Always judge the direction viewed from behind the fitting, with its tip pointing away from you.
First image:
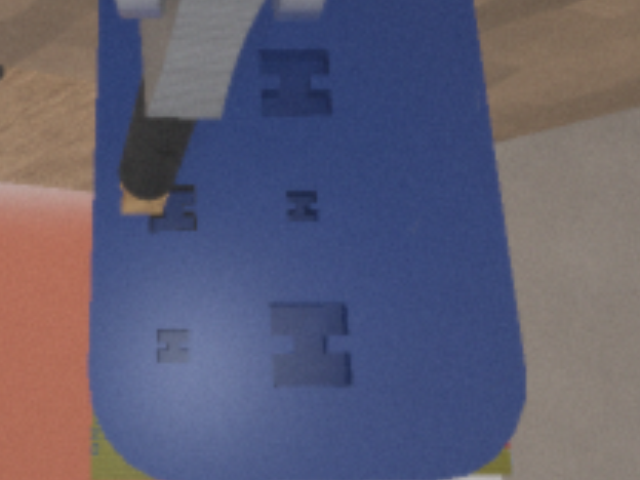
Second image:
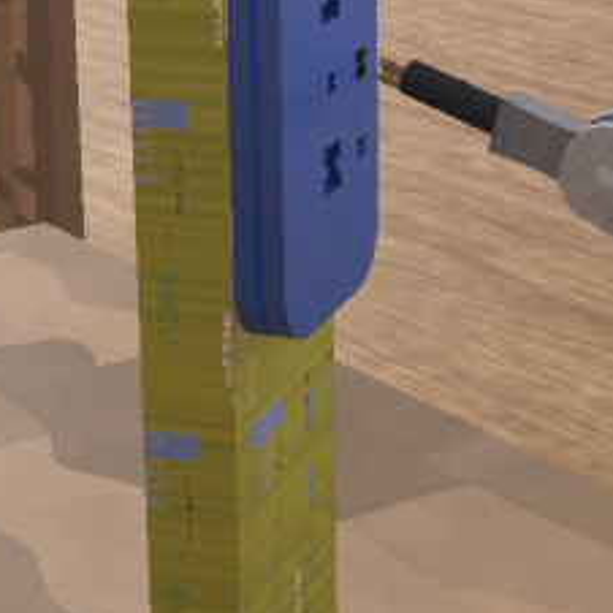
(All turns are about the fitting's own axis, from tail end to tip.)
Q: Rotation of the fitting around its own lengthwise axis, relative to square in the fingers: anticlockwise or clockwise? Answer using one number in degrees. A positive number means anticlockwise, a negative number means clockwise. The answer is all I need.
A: 7
